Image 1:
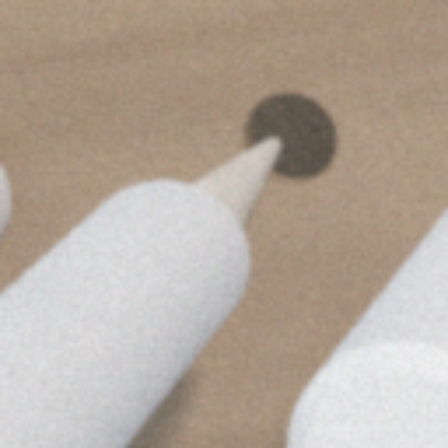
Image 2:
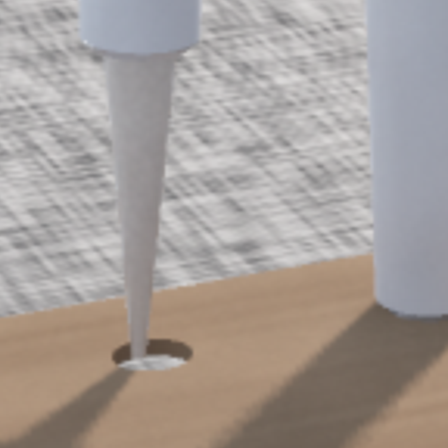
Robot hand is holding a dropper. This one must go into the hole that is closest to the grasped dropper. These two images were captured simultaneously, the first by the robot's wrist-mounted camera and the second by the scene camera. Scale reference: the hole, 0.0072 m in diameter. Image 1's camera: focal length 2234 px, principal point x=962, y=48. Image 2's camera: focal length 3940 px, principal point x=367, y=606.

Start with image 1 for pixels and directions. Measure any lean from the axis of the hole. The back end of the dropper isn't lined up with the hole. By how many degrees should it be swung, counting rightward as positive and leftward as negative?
-4°

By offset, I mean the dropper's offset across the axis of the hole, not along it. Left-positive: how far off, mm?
1.3 mm
